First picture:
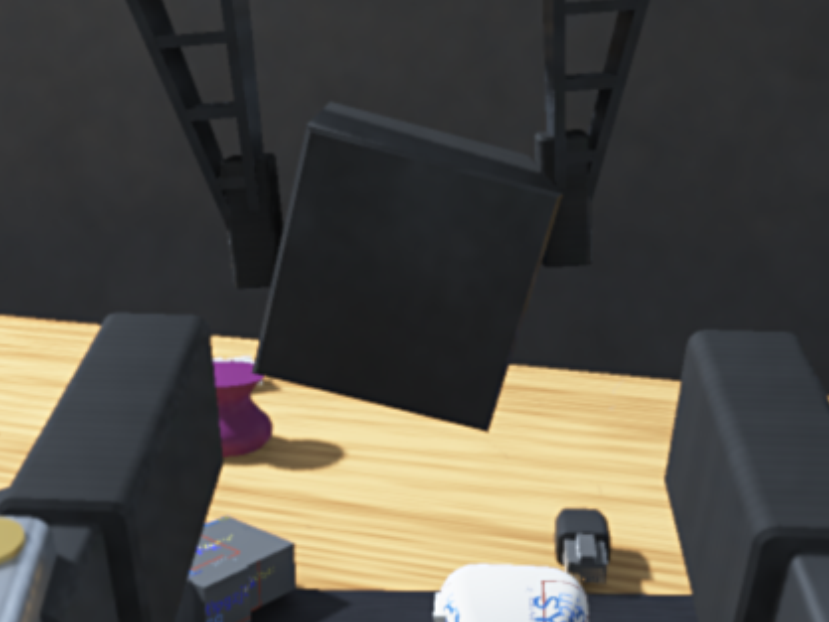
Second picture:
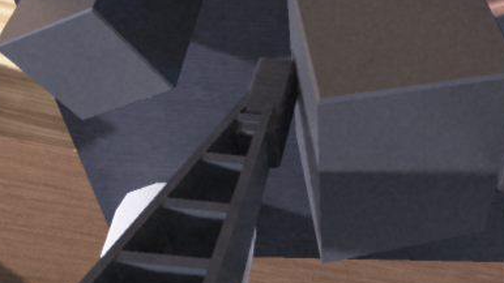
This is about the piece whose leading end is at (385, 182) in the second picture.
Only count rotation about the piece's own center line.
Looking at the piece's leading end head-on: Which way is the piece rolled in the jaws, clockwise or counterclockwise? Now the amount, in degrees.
19° clockwise
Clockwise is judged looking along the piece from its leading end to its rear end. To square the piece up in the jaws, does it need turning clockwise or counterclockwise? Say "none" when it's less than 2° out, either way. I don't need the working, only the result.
Counterclockwise
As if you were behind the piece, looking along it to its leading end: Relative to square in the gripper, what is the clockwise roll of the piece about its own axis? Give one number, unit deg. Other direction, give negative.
-19
